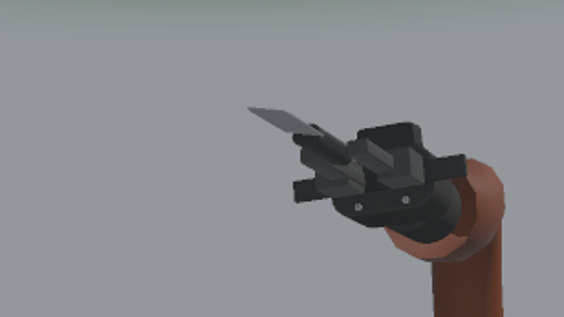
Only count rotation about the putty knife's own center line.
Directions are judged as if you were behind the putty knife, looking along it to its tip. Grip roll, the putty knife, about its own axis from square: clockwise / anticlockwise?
Anticlockwise
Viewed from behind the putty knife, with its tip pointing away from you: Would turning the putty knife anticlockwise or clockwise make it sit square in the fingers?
Clockwise
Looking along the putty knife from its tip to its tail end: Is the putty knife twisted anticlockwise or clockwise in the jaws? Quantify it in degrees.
15° clockwise
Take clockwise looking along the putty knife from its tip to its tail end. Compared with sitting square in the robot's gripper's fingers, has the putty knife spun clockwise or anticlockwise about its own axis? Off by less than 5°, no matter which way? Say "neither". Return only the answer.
Clockwise
